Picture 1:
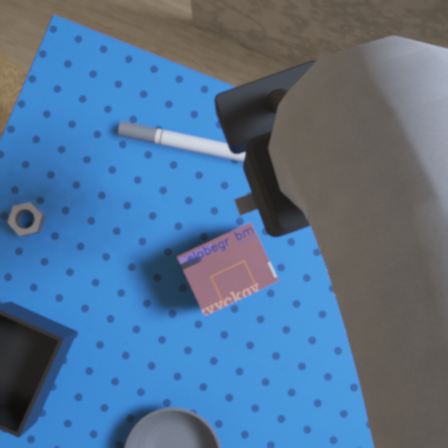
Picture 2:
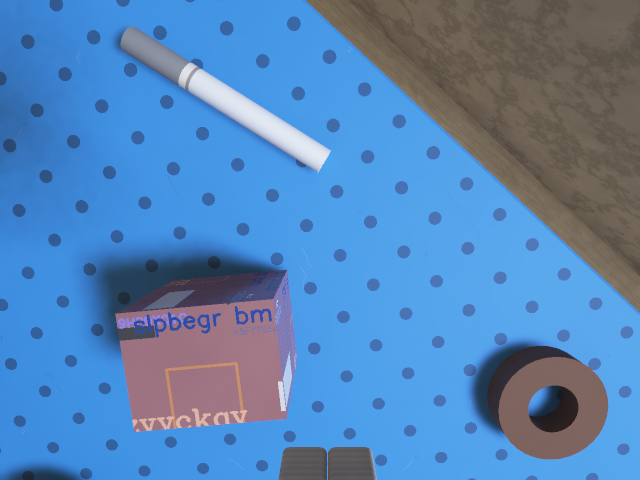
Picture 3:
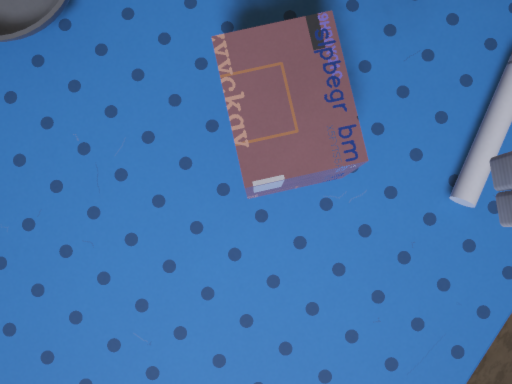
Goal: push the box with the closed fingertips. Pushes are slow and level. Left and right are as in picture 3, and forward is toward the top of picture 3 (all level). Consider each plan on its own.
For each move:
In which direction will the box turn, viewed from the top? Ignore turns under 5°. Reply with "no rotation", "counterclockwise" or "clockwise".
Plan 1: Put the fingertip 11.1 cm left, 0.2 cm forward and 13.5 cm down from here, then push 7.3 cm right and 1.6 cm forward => counterclockwise
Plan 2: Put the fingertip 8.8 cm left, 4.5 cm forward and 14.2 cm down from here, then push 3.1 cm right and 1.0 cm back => counterclockwise
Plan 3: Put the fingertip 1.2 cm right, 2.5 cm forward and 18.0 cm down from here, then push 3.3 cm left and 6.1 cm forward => counterclockwise
